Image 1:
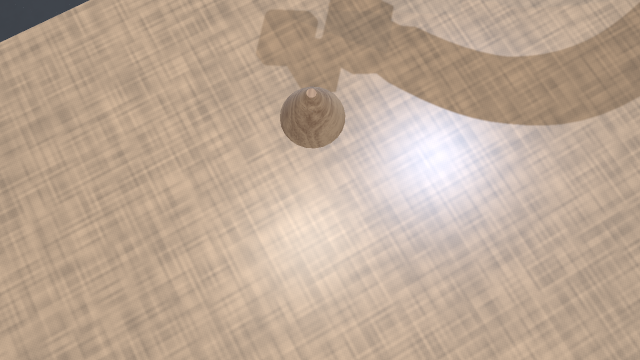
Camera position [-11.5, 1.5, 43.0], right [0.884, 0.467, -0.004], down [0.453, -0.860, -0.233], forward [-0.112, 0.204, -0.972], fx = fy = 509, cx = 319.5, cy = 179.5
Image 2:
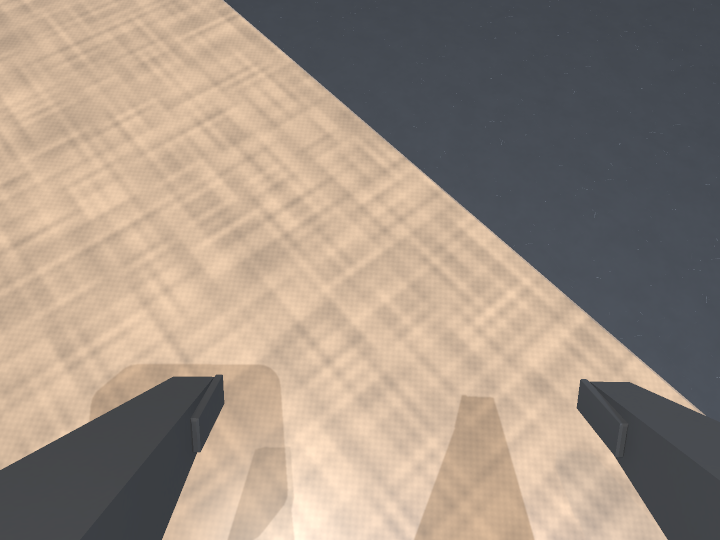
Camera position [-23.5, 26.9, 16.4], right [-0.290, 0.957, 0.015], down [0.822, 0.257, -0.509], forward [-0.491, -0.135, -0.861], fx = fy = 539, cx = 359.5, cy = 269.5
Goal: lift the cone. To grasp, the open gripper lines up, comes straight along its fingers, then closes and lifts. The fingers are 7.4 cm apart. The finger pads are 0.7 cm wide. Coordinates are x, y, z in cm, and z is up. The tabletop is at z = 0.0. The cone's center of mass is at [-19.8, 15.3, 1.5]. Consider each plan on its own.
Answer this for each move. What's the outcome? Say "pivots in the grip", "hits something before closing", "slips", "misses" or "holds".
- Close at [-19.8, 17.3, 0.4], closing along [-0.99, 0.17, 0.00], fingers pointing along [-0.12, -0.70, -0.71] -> slips
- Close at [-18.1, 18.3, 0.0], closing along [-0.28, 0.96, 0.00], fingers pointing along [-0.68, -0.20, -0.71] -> hits something before closing
